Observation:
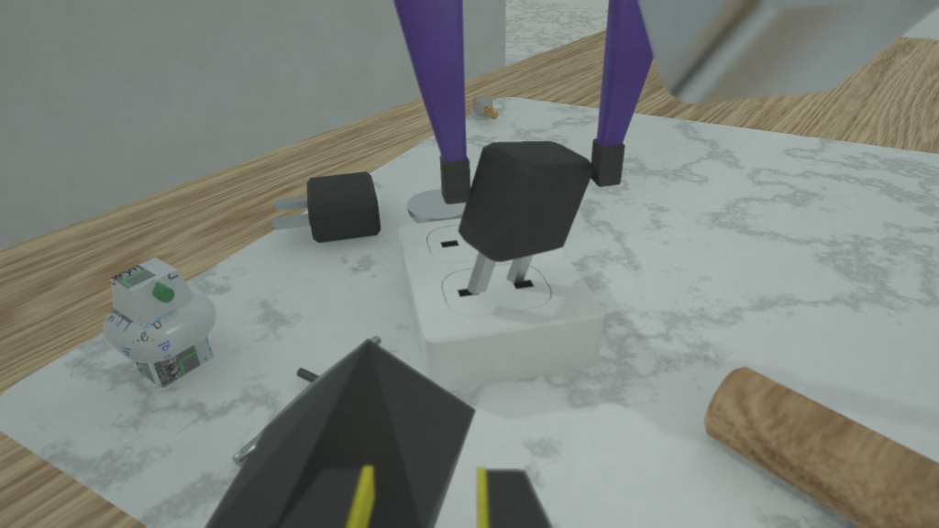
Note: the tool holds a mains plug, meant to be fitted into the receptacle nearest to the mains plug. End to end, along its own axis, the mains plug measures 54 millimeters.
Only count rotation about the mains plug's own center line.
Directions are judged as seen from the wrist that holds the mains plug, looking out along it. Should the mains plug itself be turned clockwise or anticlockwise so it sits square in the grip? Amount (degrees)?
31 degrees clockwise
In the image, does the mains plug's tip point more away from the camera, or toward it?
away
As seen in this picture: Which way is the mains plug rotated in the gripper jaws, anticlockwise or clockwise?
anticlockwise
